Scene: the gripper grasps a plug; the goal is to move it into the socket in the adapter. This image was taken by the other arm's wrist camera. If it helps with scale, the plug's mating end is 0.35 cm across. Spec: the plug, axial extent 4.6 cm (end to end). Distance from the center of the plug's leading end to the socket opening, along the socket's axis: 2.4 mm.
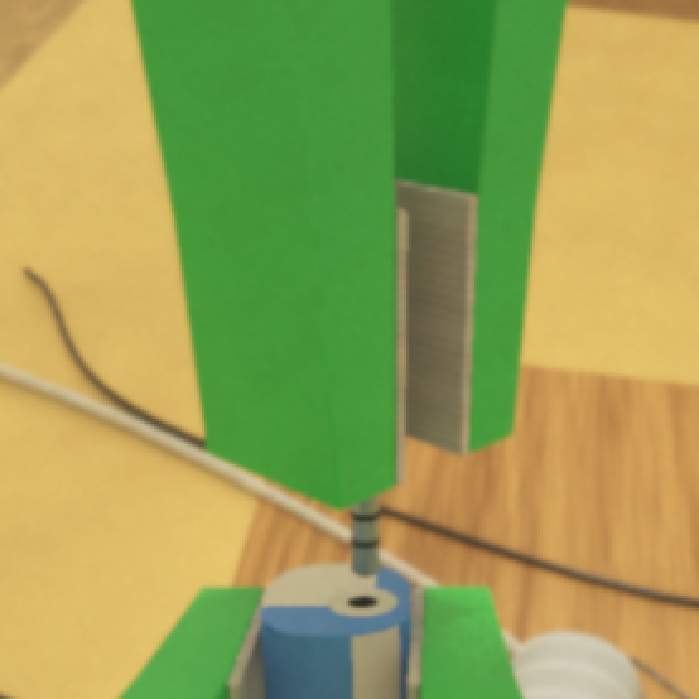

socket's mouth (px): x=362, y=602
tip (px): x=365, y=572
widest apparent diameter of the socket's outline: 31 px
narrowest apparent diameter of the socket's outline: 12 px
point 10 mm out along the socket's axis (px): x=360, y=524
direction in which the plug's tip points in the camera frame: [-0.03, 0.88, 0.48]
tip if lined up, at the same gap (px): x=362, y=583
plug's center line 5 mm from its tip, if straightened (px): x=364, y=534
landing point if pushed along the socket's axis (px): x=365, y=590

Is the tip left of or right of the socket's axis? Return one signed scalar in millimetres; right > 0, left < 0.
0.4

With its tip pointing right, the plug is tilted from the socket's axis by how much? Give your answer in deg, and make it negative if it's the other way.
-0.9

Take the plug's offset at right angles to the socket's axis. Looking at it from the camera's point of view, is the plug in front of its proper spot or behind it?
behind

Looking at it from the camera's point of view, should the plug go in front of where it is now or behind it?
front

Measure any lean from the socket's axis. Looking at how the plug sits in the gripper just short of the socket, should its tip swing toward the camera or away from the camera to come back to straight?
Its tip should swing 6.8° toward the camera.

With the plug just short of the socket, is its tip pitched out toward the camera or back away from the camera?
Back away from the camera
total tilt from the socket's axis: 6.9°
